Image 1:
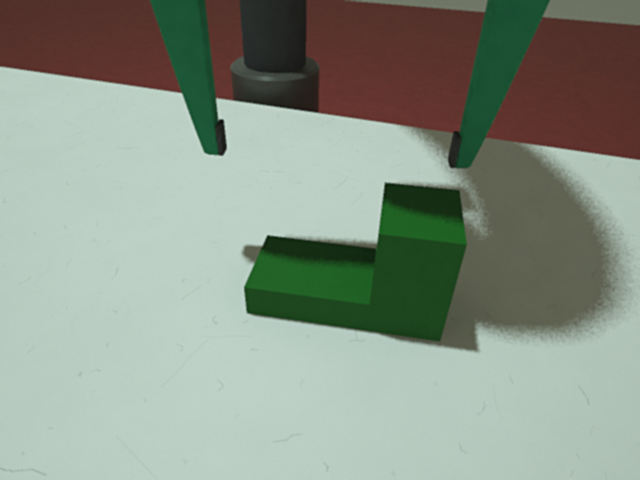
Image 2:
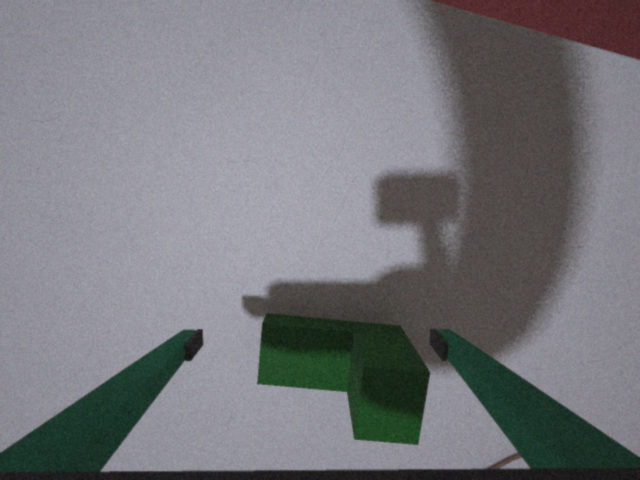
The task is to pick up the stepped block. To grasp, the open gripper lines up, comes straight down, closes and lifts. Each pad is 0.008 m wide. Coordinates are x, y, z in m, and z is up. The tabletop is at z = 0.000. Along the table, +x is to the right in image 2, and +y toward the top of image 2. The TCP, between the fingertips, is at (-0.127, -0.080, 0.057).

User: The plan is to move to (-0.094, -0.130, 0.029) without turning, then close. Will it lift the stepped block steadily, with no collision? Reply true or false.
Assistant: true

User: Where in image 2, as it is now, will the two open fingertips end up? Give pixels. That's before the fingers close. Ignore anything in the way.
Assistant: (281, 395) and (463, 394)

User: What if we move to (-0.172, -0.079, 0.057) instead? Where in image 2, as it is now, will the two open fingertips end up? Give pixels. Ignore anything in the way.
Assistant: (106, 335) and (333, 335)

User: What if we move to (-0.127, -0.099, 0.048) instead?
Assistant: (211, 363) and (421, 362)

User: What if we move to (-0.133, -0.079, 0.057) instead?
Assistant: (190, 335) and (416, 334)
